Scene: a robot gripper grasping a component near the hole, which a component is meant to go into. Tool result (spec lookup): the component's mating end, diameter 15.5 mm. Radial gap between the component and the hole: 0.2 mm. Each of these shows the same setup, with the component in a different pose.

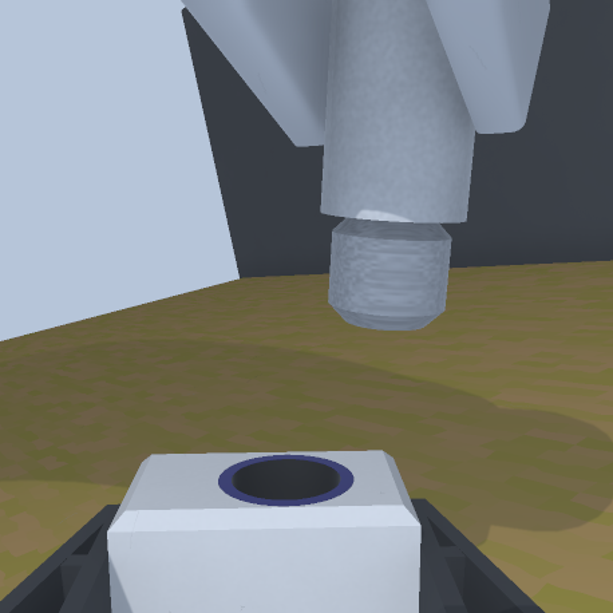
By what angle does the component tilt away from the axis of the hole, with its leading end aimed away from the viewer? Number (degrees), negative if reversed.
2
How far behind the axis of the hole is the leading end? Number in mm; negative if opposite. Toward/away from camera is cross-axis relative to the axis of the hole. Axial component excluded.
-3.7
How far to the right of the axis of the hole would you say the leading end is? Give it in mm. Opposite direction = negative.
13.6
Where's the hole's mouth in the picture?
(286, 478)
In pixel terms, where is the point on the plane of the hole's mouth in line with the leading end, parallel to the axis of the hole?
(382, 489)
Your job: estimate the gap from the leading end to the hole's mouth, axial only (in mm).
23.7 mm

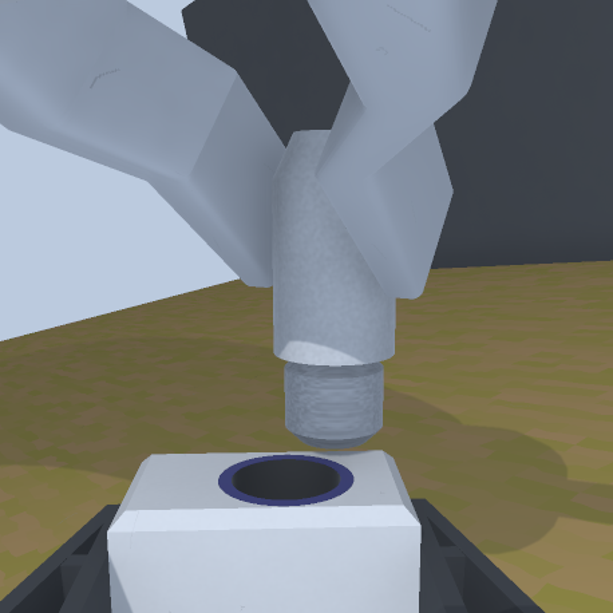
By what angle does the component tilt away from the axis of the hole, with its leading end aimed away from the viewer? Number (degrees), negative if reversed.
0
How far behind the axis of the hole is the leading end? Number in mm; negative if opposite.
11.9
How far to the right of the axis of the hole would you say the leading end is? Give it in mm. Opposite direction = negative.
7.2
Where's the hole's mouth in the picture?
(286, 478)
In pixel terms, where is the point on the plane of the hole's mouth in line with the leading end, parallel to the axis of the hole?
(333, 450)
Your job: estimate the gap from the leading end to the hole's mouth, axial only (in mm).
2.1 mm

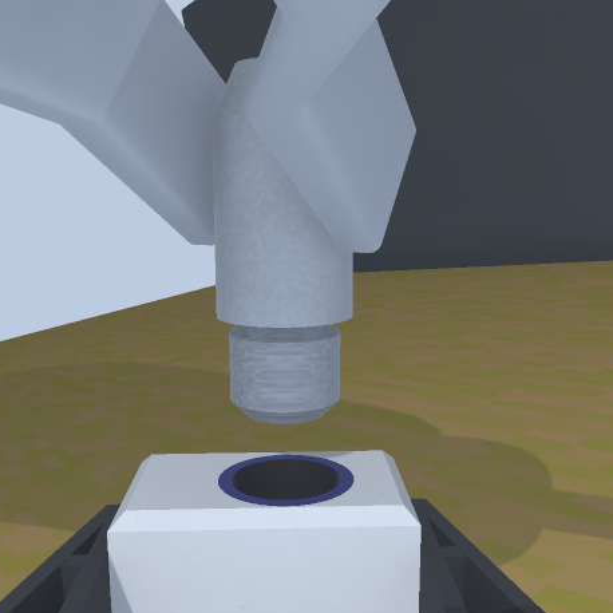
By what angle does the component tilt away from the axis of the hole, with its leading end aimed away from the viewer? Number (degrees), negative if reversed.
0
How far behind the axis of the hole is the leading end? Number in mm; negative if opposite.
0.0
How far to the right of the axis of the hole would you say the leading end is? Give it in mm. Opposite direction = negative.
0.0
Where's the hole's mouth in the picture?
(286, 478)
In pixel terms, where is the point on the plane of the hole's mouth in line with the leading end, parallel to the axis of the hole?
(286, 478)
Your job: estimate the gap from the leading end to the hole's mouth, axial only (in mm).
9.9 mm

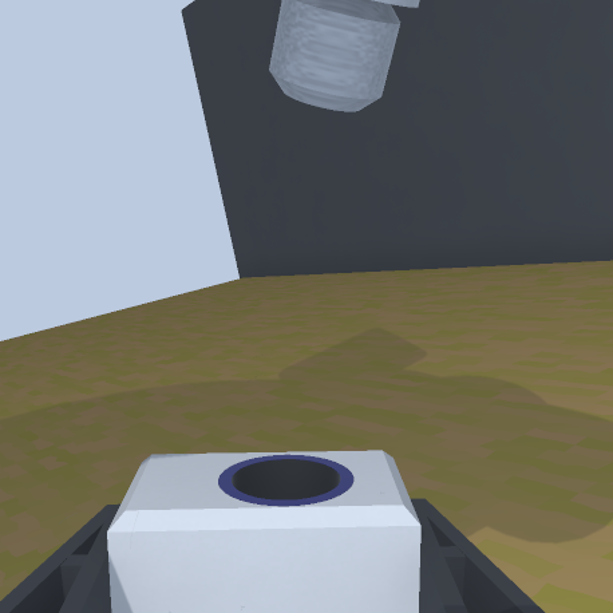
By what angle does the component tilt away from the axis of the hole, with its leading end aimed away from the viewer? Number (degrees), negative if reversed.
17
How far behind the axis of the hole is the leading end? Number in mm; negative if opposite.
3.2
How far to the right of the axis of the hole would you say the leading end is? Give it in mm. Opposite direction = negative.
5.2
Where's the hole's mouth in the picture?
(286, 478)
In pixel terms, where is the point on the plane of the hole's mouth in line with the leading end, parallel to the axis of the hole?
(321, 470)
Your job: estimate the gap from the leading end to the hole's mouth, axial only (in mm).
53.0 mm

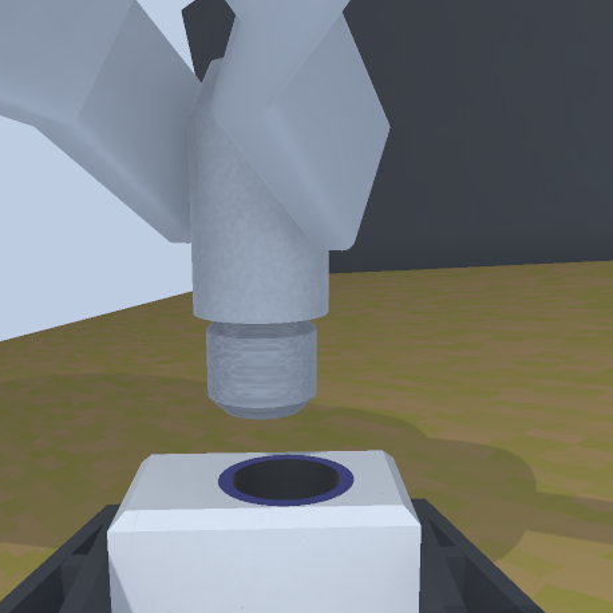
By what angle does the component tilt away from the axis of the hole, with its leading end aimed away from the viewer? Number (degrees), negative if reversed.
0
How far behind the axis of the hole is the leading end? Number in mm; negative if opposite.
1.3
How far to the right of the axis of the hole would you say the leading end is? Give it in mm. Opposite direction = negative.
-3.3
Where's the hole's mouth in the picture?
(286, 478)
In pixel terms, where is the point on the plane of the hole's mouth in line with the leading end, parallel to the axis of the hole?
(263, 475)
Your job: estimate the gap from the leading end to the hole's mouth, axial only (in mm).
10.2 mm

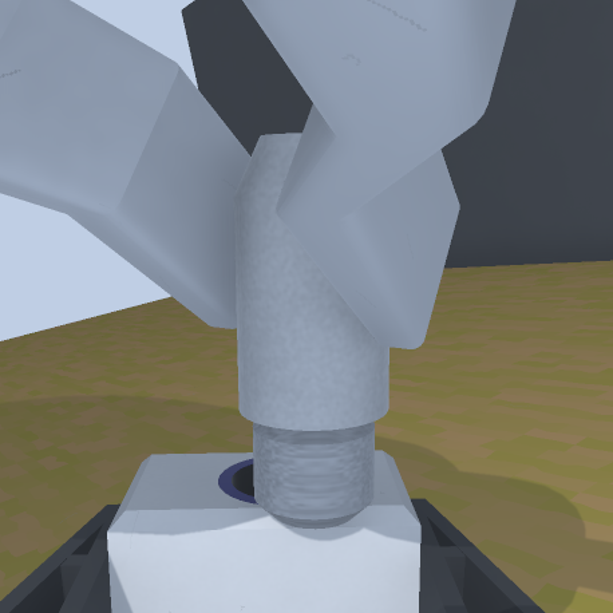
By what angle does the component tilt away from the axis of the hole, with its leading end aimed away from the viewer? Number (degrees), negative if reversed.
0
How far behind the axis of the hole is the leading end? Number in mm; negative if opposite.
-11.6
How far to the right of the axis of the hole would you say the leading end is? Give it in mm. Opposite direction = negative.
3.8
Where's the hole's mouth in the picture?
(286, 478)
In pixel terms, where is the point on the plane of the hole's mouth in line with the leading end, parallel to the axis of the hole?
(314, 511)
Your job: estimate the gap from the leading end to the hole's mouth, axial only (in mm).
0.2 mm

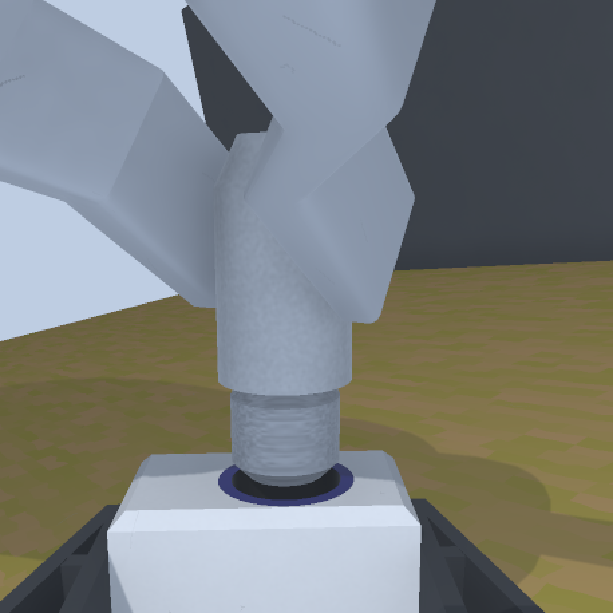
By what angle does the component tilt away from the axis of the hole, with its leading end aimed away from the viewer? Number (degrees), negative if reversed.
0
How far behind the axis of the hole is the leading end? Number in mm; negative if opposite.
-0.1
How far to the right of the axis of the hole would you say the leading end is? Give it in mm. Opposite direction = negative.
0.0
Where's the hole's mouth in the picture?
(286, 478)
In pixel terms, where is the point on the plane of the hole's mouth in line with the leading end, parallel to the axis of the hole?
(285, 478)
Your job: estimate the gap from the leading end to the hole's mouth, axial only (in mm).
1.0 mm

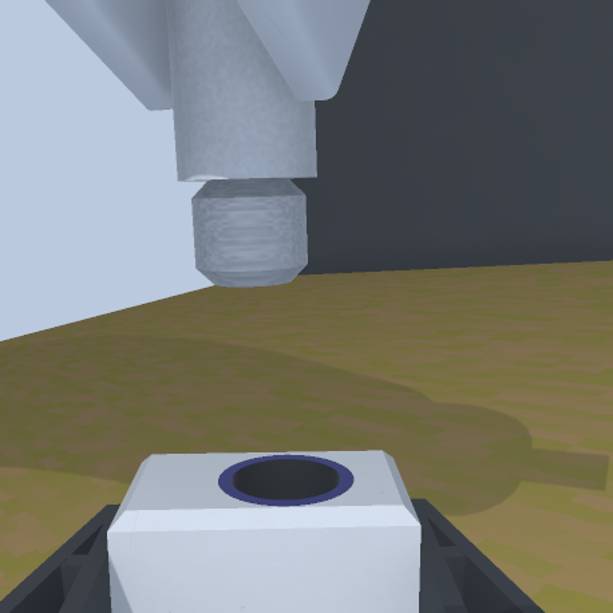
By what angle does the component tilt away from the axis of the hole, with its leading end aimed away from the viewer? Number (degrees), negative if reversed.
0
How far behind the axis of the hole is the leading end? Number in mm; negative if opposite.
1.6
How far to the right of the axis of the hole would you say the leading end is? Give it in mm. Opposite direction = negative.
-4.4
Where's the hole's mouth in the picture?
(286, 478)
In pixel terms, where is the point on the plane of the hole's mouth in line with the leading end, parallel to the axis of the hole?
(256, 475)
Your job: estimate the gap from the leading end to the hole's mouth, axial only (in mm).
28.4 mm
